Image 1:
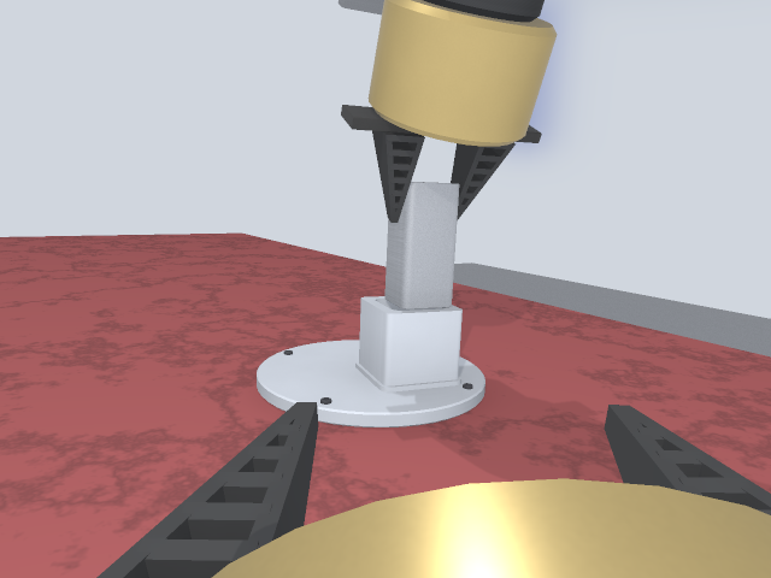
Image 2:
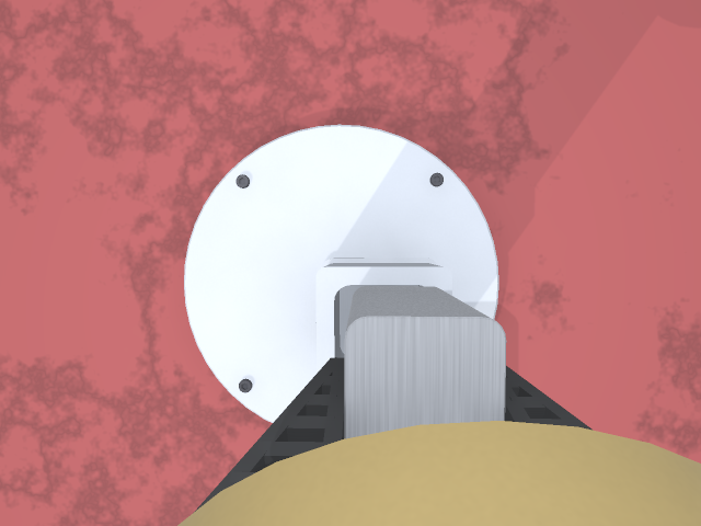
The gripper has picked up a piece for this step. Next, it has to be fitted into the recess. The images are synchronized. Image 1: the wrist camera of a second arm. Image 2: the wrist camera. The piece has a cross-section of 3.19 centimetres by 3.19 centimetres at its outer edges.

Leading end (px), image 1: (417, 302)
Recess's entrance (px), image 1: (410, 303)
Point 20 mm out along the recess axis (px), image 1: (411, 269)
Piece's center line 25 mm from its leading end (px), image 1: (419, 260)
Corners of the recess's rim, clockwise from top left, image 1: (372, 298), (424, 296), (449, 308), (394, 311)
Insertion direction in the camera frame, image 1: [-0.04, 0.98, 0.18]
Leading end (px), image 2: (398, 332)
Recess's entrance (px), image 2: (383, 334)
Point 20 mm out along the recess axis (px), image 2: (386, 346)
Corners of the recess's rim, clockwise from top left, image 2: (334, 285), (433, 284), (433, 383), (334, 383)
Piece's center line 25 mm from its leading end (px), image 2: (405, 348)
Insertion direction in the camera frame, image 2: [0.02, -0.03, 1.00]
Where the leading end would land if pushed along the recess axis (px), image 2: (398, 332)
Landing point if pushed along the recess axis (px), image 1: (417, 303)
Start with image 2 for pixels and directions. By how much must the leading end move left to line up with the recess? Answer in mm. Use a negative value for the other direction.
5
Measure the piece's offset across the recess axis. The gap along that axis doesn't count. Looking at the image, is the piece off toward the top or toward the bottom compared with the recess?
It's off toward the top of the image.
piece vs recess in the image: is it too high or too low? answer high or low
high
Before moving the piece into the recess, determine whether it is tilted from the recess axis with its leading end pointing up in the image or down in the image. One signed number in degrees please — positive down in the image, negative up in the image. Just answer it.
0
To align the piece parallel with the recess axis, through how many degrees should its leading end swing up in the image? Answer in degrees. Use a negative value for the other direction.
0
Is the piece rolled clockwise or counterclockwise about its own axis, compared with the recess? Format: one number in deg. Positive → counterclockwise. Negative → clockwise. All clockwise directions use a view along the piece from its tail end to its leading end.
0
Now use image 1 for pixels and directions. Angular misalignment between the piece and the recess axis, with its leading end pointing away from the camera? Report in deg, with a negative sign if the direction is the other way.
0
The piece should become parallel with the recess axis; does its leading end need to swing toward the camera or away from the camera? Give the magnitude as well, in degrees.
0°
